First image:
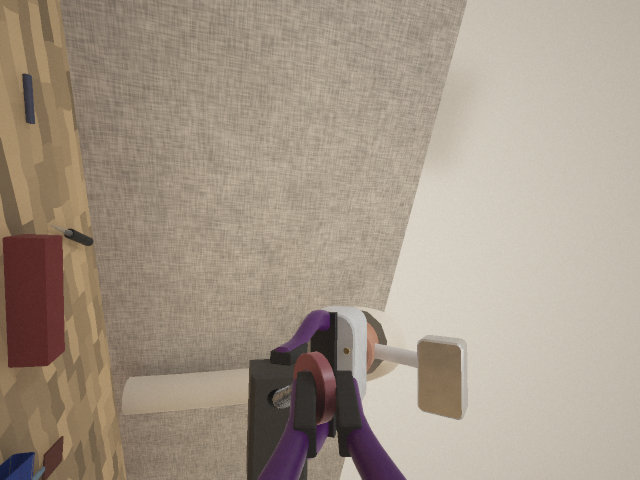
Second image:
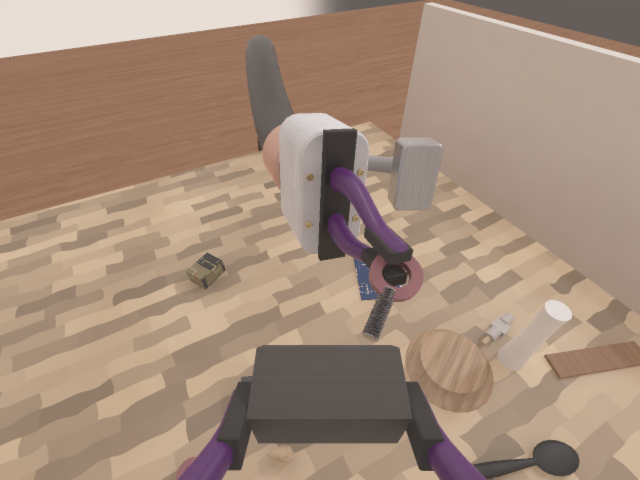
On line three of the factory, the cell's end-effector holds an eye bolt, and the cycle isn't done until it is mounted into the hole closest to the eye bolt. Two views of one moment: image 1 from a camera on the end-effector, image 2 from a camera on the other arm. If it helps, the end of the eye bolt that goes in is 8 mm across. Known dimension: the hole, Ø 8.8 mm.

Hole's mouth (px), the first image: (276, 398)
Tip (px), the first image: (280, 399)
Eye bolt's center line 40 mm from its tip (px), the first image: (322, 383)
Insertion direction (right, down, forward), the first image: [-0.23, 0.06, 0.97]
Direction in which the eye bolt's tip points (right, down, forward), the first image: [-0.46, 0.49, 0.74]
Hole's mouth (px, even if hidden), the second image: (363, 361)
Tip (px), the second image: (369, 338)
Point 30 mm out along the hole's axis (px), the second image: (357, 302)
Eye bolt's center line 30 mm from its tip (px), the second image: (393, 280)
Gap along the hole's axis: 1.06 cm
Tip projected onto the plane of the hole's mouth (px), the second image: (372, 361)
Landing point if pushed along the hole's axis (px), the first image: (277, 390)

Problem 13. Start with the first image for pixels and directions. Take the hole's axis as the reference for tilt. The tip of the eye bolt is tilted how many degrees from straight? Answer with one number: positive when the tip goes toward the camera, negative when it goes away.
-22.0°

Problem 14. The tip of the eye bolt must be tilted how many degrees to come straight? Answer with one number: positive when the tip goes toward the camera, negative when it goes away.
+22.0°

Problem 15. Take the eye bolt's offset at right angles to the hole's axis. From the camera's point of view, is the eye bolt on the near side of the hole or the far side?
The near side.

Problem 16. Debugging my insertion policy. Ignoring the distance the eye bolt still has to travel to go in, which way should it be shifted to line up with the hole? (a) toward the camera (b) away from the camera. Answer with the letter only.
b

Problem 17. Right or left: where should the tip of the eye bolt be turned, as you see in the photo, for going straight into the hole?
right

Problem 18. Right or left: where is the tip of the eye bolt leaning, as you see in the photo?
left
